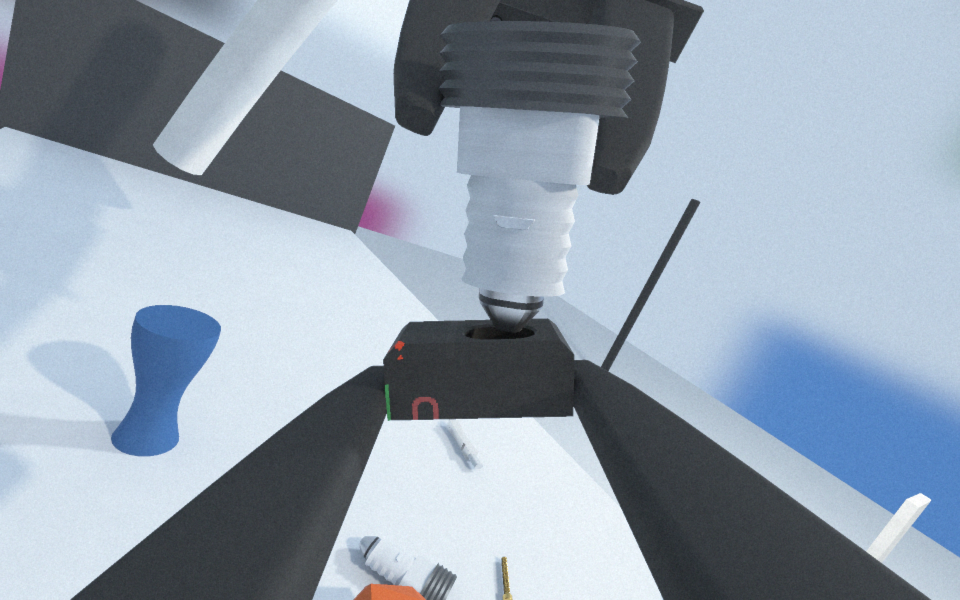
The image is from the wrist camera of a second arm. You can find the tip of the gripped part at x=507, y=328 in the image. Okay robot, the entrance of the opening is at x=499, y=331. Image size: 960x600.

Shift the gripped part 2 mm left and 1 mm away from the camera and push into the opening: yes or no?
No. Tilt the gripped part's back end 6 degrees left and 8 degrees away from the camera, pivoting on its leading end. Turn it 14 degrees counterclockwise, as seen from its back end. Then make that move, and push it straight in.
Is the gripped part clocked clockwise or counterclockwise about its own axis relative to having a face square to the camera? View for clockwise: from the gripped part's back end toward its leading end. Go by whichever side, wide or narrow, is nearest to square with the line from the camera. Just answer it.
clockwise
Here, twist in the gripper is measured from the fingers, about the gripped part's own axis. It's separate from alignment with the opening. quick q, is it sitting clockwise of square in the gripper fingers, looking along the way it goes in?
yes
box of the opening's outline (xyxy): [464, 324, 534, 338]
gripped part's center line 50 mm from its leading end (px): x=532, y=78
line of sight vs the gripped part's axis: 67 degrees
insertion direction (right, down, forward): [0.03, 0.98, 0.21]
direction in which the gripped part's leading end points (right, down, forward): [-0.07, 0.94, 0.34]
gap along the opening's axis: 1 mm
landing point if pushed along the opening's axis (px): x=507, y=332
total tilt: 9 degrees
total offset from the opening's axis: 2 mm
